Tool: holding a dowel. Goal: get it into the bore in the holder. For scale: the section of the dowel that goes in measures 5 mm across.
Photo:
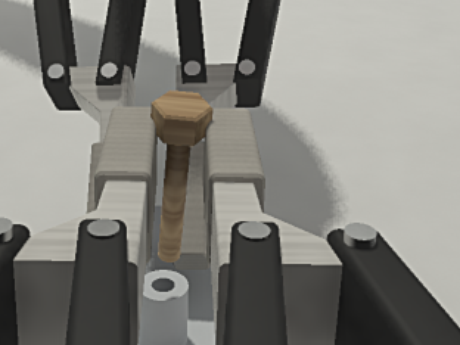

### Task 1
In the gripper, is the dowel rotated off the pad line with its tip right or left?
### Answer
Left
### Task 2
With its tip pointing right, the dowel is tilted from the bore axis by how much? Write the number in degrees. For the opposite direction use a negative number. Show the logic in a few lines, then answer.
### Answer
Tip at [169, 254]
30 mm back along its center line: [179, 141]
If it were straight, that would be at [170, 130]
The difference has a component of 8.3 px right
At about 4.84 px/mm, that's 8.3 / 4.84 = 1.7 mm
Its tail end leans asin(1.7 / 30) = 3° that way, so its tip points left
Answer: -3
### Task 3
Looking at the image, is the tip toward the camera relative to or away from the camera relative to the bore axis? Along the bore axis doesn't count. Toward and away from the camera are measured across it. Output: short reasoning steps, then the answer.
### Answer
Tip at [169, 254], bore at [163, 284]
Gap along the axis ≈ 10.5 mm
Pushed straight in, it lands at [168, 294]
Its miss has a component of 9.7 px toward the camera
Scale that way ≈ 2.7 px/mm
Offset = 9.7 / 2.7 = 3.6 mm
Answer: Toward
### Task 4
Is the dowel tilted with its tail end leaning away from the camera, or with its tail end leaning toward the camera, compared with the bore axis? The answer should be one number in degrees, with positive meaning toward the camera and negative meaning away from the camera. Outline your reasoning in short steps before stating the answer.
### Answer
Tip at [169, 254]
30 mm back along its center line: [179, 141]
If it were straight, that would be at [170, 130]
The difference has a component of 9.4 px toward the camera
At about 2.01 px/mm, that's 9.4 / 2.01 = 4.7 mm
Its tail end leans asin(4.7 / 30) = 9° that way, so its tip points away from the camera
Answer: +9
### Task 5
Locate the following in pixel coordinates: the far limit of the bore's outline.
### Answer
[163, 277]
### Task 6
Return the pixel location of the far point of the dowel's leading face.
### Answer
[169, 246]
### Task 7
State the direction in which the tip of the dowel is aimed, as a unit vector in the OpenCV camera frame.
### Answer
[-0.08, 0.89, 0.45]
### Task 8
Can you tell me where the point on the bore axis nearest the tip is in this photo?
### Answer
[163, 245]
